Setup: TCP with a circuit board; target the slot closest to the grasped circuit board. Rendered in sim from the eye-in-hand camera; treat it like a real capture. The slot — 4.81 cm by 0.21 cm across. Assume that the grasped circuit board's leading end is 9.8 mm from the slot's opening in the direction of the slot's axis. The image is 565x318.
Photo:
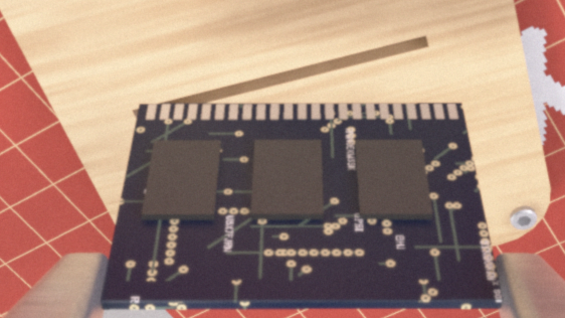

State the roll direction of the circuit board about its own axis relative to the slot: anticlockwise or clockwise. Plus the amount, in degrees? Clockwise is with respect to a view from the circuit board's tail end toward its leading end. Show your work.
Across its leading end, its midline runs from (143, 106) to (458, 106)
Matched to the slot, that would run from (153, 141) to (456, 69)
So it's rolled about 17° clockwise
Answer: 17 deg clockwise

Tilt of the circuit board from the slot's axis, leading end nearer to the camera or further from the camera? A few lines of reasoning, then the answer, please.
Leading end at (300, 106)
30 mm back along its center line: (301, 252)
If it were straight, that would be at (301, 243)
The difference has a component of 9.3 px further from the camera
At about 5.95 px/mm, that's 9.3 / 5.95 = 1.6 mm
Its tail end leans asin(1.6 / 30) = 3° that way, so its leading end points nearer to the camera
Answer: Nearer

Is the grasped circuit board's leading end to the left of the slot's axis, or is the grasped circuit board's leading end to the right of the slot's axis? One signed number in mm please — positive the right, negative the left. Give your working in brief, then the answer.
Leading end at (300, 106), slot at (277, 79)
Gap along the axis ≈ 9.8 mm
Pushed straight in, it lands at (300, 70)
Its miss has a component of 23.3 px to the right
Scale that way ≈ 6.39 px/mm
Offset = 23.3 / 6.39 = 3.6 mm
Answer: +3.6

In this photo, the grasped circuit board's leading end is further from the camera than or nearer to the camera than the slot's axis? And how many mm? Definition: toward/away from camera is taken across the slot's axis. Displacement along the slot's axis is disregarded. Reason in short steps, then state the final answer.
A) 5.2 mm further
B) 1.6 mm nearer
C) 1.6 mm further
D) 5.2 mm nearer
Leading end at (300, 106), slot at (277, 79)
Gap along the axis ≈ 9.8 mm
Pushed straight in, it lands at (300, 70)
Its miss has a component of 8.6 px nearer to the camera
Scale that way ≈ 5.39 px/mm
Offset = 8.6 / 5.39 = 1.6 mm
Answer: B

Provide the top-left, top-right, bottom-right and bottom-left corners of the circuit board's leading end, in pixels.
(142, 102), (458, 101), (457, 110), (143, 111)

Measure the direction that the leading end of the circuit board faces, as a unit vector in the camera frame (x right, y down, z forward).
[0.00, -0.63, 0.78]
